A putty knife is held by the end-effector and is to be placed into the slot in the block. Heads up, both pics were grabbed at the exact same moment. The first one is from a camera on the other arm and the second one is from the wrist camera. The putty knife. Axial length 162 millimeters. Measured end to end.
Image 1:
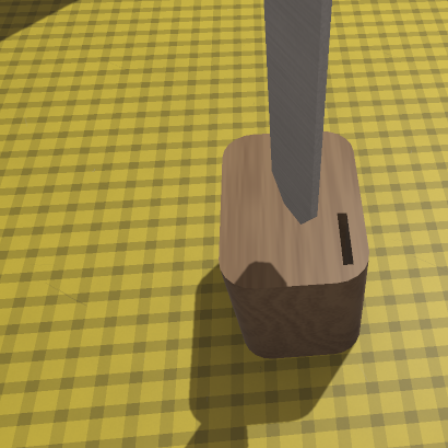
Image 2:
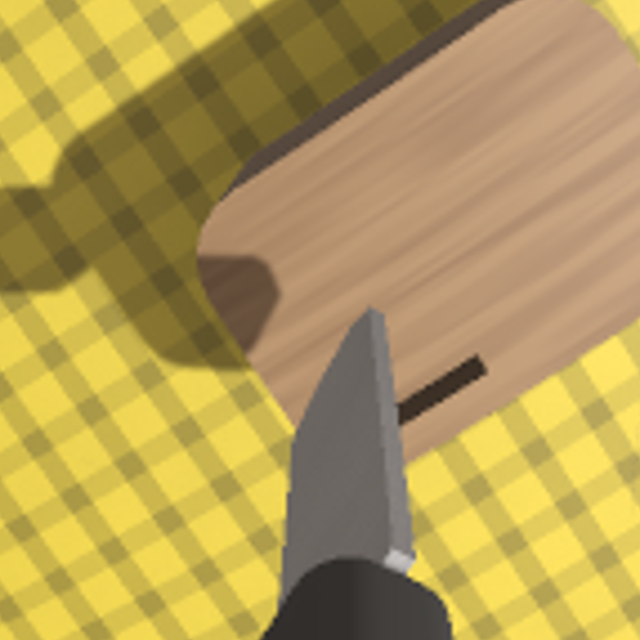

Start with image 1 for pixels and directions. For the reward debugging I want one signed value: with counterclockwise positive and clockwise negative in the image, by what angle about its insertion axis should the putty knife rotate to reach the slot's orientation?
-29°
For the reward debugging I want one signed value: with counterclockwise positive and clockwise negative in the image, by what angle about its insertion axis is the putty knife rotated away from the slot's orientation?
29°
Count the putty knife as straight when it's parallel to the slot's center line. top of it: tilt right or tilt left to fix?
left
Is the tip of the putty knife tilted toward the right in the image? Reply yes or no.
no
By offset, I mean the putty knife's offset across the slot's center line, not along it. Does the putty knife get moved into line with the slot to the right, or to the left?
right
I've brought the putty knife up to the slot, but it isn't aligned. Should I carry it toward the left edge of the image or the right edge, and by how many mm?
The right edge, 16 mm
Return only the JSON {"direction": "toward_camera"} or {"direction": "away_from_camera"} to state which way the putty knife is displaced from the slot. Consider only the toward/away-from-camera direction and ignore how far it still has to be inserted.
{"direction": "toward_camera"}
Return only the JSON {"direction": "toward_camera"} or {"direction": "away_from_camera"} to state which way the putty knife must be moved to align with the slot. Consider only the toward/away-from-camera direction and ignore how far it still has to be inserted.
{"direction": "away_from_camera"}
